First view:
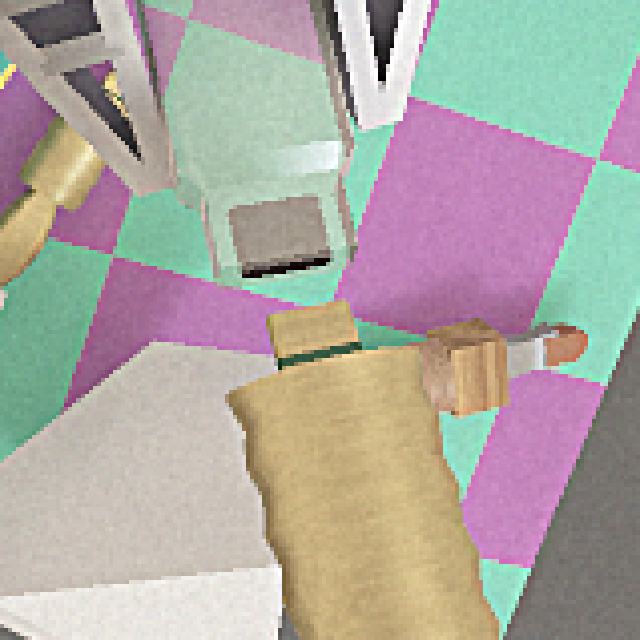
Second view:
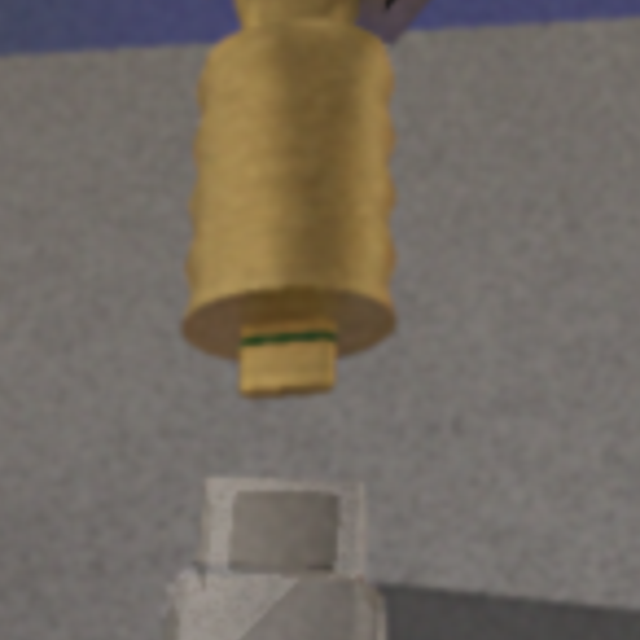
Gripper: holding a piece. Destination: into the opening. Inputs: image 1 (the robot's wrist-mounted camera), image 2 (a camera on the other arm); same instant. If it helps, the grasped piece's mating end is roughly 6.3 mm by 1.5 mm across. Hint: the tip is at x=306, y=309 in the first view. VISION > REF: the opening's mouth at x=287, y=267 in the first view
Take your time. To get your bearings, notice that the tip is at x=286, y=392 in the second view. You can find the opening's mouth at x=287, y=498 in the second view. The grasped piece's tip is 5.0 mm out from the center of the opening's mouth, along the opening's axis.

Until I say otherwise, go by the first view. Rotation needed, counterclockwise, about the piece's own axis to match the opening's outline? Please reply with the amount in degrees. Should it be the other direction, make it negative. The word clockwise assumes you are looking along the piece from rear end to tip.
5
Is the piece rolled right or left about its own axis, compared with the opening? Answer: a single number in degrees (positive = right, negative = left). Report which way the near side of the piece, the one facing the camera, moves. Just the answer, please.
5
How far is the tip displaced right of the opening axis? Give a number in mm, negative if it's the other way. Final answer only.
0.7
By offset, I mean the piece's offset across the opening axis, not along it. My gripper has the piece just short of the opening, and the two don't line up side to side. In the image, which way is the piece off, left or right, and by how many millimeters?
Right, 0.7 mm
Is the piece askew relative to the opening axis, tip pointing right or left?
left
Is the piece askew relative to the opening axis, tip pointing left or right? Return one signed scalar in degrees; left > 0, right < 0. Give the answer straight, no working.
3
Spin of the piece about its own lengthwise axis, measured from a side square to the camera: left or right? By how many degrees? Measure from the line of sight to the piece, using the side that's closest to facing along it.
right, 15 degrees
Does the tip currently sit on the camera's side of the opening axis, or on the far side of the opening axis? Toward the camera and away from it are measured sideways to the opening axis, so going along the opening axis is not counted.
camera's side
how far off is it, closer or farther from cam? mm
closer, 5.2 mm
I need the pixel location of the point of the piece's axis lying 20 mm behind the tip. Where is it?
x=382, y=580
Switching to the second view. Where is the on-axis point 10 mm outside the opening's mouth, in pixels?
x=298, y=365
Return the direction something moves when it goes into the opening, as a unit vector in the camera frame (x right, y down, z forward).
[-0.08, 0.86, -0.51]
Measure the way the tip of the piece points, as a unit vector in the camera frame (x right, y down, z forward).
[-0.03, 0.84, -0.54]
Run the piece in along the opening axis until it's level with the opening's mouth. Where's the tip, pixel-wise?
x=280, y=461
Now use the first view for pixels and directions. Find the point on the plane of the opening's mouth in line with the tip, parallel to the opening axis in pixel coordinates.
x=291, y=243
